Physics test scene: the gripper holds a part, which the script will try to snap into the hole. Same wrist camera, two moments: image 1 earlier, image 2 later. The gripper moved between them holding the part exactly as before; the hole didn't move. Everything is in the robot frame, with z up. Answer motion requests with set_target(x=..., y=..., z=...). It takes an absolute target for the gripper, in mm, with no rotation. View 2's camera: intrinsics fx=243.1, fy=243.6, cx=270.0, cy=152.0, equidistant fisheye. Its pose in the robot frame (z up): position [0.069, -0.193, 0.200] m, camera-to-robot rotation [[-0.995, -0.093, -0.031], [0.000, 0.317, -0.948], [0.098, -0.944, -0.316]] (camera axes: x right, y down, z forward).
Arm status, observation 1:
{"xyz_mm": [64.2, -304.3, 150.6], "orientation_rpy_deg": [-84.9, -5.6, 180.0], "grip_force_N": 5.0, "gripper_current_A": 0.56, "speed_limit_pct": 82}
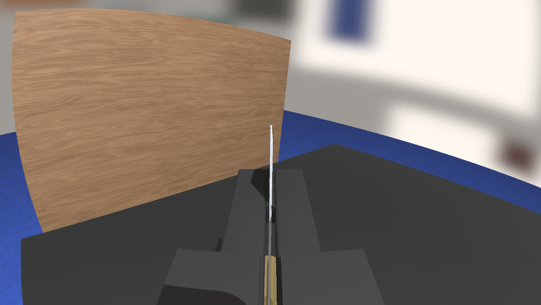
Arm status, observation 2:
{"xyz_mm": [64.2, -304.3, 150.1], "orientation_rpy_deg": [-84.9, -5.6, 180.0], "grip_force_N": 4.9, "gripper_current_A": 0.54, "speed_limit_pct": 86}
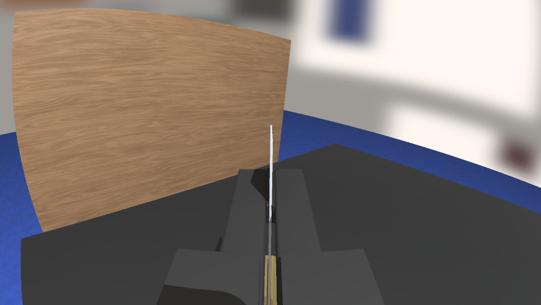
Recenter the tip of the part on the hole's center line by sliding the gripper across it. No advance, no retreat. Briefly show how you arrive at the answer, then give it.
Now at [64.2, -304.3, 150.1]
Move by [0.2, 0.5, 0.0]
x: 64.2 + 0.2 = 64.4
y: -304.3 + 0.5 = -303.8
z: 150.1 + 0.0 = 150.1
So: set_target(x=64.4, y=-303.8, z=150.1)

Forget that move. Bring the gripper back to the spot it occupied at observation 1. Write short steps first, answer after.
Now at [64.2, -304.3, 150.1]
Move by [0.0, 0.0, 0.5]
x: 64.2 + 0.0 = 64.2
y: -304.3 + 0.0 = -304.3
z: 150.1 + 0.5 = 150.6
So: set_target(x=64.2, y=-304.3, z=150.6)
